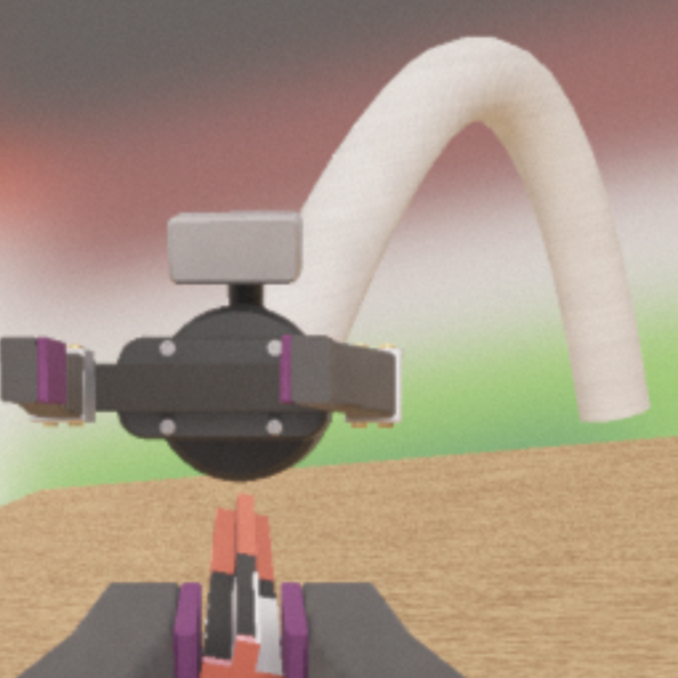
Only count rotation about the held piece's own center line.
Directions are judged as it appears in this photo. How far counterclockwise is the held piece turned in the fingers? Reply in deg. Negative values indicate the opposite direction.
-10
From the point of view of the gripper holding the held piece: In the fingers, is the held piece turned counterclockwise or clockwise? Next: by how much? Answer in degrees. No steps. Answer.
Clockwise, 10 deg
